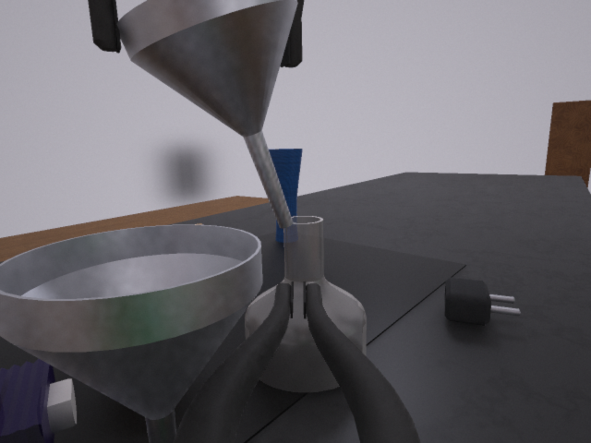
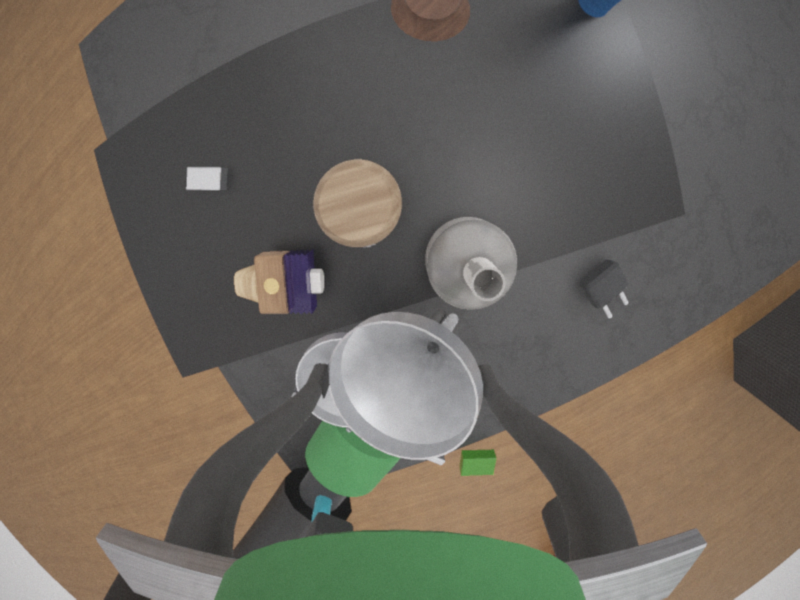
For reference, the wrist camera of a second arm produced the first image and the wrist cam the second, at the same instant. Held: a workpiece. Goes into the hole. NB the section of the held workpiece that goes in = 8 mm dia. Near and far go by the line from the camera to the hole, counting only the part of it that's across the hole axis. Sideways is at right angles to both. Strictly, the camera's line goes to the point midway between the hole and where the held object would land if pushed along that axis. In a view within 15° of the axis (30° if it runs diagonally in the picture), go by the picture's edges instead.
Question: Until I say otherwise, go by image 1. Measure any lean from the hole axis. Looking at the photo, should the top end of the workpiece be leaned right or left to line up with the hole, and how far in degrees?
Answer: Right, 17°
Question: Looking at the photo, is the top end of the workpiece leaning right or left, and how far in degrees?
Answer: Left, 17°
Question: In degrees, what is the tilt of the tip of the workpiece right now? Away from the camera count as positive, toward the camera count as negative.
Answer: +11°
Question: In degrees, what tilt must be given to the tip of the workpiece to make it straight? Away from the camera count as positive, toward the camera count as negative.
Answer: -11°
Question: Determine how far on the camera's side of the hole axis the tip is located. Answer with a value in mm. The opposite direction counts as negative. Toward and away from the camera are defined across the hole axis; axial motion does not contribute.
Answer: 28
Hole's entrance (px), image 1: (303, 219)
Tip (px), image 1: (286, 224)
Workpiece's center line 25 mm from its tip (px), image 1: (267, 172)
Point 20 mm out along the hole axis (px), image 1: (302, 180)
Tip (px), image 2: (453, 318)
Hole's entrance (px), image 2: (488, 284)
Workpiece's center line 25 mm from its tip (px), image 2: (441, 334)
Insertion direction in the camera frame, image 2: [0.01, -0.29, 0.96]
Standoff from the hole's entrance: 4 mm
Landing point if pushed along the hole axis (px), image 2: (452, 316)
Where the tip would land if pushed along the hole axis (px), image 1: (286, 232)
